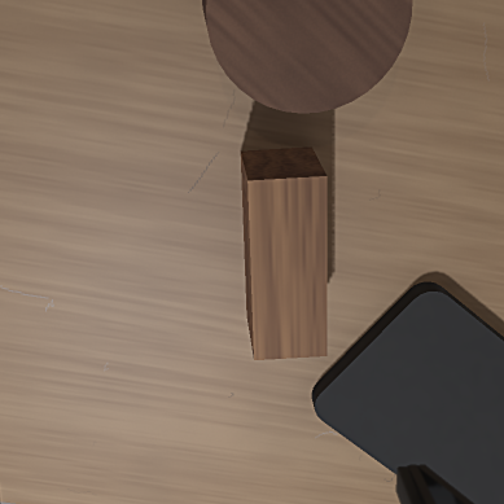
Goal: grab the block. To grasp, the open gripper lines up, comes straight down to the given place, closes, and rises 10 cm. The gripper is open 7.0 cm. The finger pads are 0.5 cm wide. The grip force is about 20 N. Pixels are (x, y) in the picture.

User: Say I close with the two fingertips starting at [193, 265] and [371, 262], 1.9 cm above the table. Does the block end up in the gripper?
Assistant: Yes.
